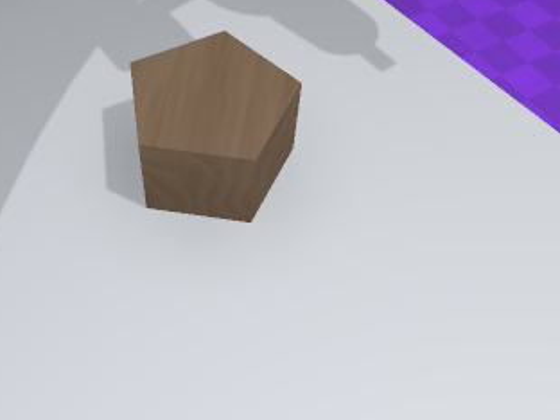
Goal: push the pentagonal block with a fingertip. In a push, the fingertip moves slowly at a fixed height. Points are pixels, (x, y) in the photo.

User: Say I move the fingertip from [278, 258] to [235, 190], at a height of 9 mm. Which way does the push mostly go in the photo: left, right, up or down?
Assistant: up

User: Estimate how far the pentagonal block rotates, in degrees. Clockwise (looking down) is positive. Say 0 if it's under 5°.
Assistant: 0
